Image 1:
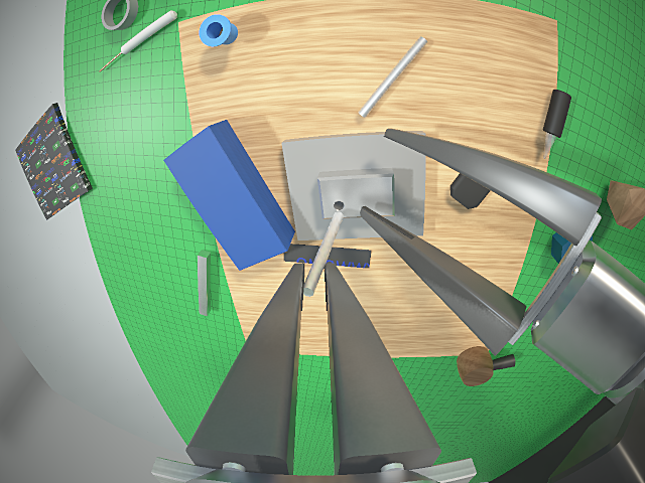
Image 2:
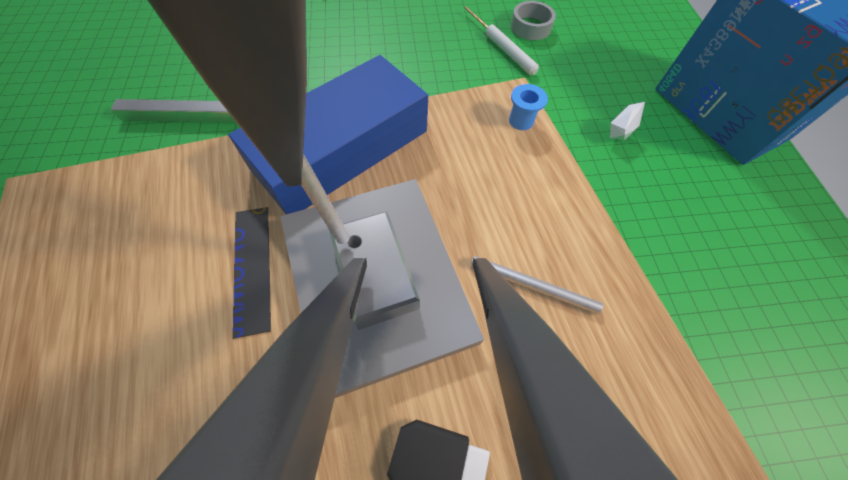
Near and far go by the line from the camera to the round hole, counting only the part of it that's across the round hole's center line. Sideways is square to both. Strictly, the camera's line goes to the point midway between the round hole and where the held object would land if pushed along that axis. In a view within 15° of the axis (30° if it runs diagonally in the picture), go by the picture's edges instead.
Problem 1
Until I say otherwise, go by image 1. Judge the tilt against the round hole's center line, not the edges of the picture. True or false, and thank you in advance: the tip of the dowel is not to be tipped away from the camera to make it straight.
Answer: False
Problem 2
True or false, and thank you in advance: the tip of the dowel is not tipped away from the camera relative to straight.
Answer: True
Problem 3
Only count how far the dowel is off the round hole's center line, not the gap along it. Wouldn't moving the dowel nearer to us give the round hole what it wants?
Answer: Yes
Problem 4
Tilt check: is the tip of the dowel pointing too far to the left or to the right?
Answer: right
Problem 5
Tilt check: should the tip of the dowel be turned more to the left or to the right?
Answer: left
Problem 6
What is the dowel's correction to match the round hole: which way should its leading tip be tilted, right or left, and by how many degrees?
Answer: Left, 7.8 degrees
